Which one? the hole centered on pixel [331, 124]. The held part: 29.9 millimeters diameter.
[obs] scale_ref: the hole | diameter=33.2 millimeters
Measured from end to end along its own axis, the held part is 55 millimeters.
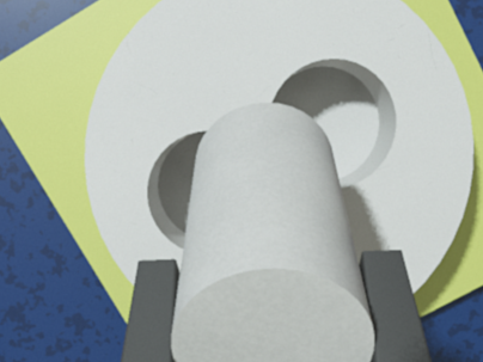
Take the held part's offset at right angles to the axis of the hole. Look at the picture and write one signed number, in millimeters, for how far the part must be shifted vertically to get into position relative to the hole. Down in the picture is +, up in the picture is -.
-9.1 mm
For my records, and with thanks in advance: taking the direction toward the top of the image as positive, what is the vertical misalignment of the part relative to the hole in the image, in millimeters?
-9.1 mm
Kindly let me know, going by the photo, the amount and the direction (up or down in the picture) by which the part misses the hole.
Down, 9.1 mm
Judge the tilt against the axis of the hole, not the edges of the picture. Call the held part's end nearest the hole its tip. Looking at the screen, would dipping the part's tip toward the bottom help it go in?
Yes
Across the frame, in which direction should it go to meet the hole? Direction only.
right
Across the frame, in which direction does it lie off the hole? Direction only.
left
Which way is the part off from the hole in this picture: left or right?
left
